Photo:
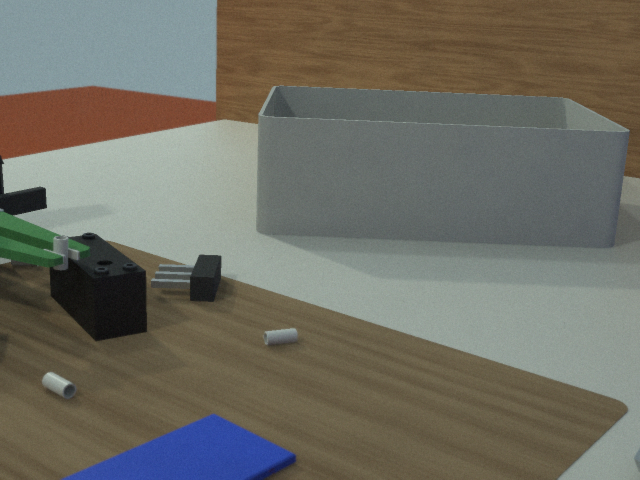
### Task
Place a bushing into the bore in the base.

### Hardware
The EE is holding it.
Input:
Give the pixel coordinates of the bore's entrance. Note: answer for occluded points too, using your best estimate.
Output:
(104, 262)
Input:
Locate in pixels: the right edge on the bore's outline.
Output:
(112, 262)
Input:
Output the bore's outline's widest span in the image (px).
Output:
16 px
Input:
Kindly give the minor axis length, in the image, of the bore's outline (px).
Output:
5 px
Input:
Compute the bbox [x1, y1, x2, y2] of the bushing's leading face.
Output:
[53, 265, 67, 270]
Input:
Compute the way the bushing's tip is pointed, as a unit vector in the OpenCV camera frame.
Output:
[-0.09, 0.95, 0.29]
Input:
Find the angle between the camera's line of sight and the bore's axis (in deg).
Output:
72 deg
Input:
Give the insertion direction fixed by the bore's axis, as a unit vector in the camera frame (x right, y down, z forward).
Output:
[-0.04, 0.96, 0.28]
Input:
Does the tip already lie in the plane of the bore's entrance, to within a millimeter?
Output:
Yes
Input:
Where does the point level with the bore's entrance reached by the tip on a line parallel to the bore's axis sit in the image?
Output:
(60, 269)
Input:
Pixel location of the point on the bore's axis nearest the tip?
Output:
(104, 261)
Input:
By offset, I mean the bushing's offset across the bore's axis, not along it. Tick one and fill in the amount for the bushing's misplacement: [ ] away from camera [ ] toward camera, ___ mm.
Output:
Toward camera, 7.0 mm
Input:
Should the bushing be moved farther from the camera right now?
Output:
Yes
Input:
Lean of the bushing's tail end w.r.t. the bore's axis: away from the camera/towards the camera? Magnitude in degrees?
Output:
Towards, 1 deg
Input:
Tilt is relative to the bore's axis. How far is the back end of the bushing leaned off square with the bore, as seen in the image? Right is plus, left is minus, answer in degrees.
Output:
3°
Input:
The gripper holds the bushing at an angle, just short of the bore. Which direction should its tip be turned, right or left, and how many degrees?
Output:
Right, 3 degrees
